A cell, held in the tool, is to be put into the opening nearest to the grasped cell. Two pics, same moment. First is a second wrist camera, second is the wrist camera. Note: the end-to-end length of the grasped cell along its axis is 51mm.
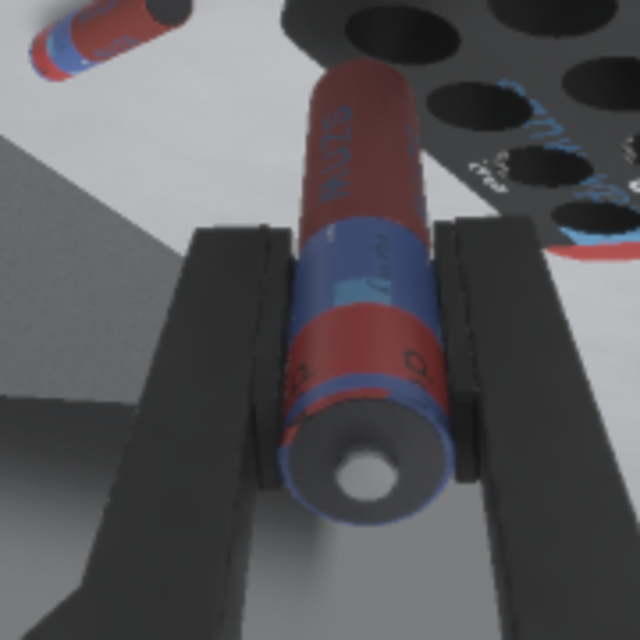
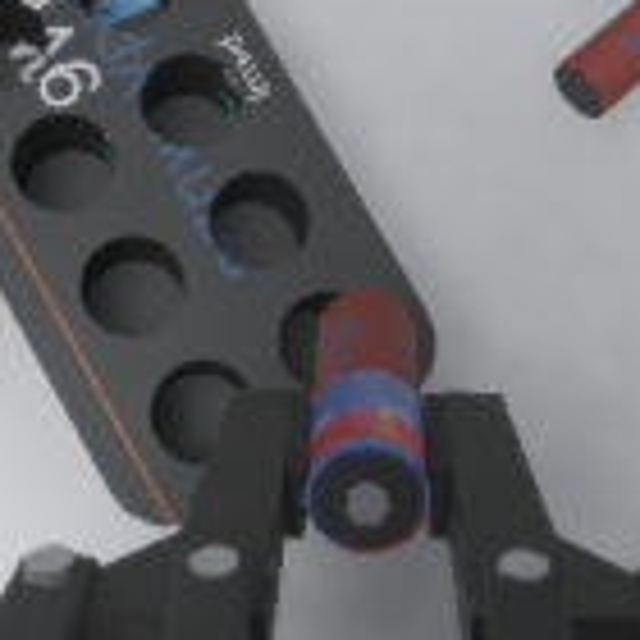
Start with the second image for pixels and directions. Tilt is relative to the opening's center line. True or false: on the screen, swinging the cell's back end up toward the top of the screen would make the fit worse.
False

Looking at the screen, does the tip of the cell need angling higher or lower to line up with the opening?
Lower

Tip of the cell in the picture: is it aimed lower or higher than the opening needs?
higher

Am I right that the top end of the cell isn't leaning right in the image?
Yes

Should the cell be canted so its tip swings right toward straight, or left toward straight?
Left

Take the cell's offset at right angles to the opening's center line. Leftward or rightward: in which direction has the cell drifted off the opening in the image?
Rightward

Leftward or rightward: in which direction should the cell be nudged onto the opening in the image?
Leftward

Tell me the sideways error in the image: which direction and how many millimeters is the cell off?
Right, 4.4 mm
